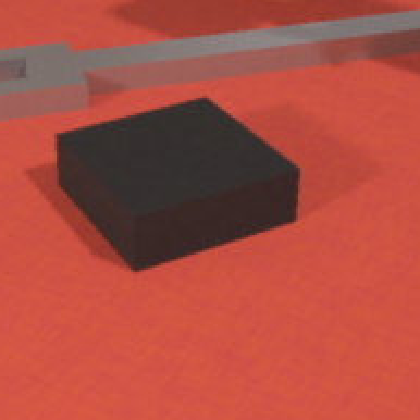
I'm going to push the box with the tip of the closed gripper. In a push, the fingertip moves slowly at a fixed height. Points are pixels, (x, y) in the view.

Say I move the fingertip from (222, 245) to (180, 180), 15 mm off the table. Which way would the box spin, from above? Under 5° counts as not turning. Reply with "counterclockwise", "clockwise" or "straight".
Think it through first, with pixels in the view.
In the view, it goes mostly up.
The center of mass is at (173, 177). Projected to the push's height, it's at (173, 169).
The push's line passes through the center of mass.
Pushing up, through the center of mass, slides it with almost no turn.
Answer: straight
